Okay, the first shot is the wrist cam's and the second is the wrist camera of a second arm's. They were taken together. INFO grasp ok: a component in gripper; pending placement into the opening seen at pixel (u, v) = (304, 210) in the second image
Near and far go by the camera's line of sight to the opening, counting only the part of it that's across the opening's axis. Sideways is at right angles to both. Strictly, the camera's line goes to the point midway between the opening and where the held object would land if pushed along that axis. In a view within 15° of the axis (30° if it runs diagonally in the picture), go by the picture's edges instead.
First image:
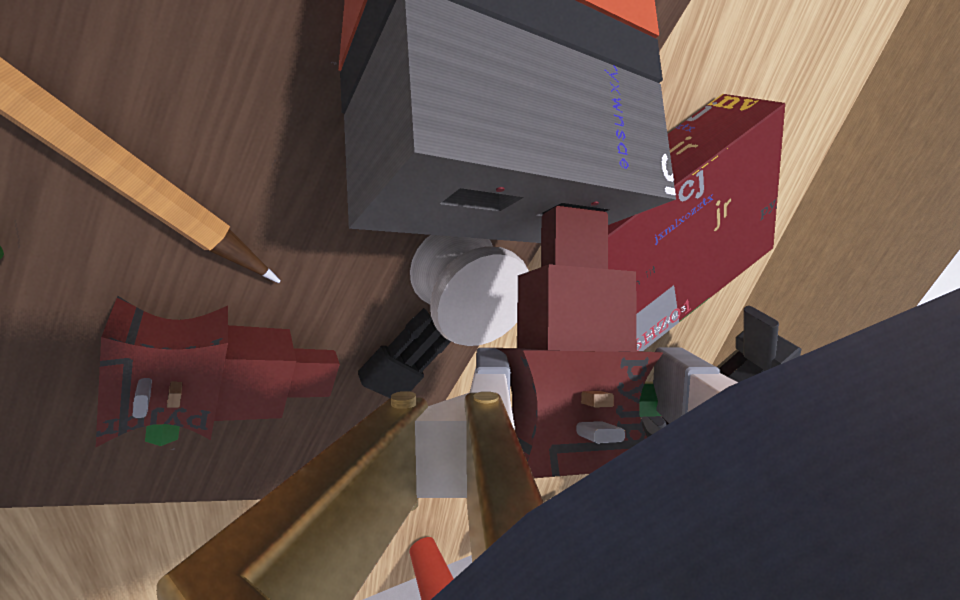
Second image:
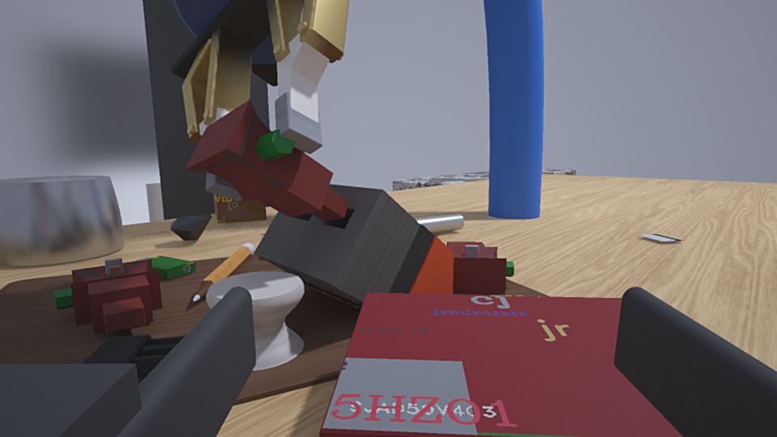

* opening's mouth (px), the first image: [481, 200]
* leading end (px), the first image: [574, 213]
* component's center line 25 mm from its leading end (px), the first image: [573, 302]
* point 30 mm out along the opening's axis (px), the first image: [491, 320]
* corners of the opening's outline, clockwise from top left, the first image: [439, 204], [459, 188], [524, 197], [500, 211]
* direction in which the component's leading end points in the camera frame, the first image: [0.02, -1.00, 0.09]
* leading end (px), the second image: [336, 212]
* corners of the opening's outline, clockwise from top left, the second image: [300, 200], [318, 203], [308, 221], [290, 217]
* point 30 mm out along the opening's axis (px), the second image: [262, 179]
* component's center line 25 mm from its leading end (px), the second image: [297, 187]
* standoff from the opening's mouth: 1.0 mm
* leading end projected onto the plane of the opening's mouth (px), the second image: [338, 213]
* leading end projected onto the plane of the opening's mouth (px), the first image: [573, 209]
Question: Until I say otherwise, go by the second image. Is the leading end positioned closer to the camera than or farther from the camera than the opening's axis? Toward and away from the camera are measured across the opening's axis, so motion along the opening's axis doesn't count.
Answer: closer
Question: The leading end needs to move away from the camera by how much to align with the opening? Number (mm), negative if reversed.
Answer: +27.3
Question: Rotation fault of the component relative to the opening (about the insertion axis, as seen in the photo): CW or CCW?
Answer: CCW
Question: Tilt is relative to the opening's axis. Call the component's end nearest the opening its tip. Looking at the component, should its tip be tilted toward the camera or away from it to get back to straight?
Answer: away
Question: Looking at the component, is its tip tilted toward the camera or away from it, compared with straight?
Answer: toward
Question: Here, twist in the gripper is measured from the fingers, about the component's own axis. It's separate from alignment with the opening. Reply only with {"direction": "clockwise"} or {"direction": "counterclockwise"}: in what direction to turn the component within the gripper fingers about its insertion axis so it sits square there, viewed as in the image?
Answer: {"direction": "counterclockwise"}
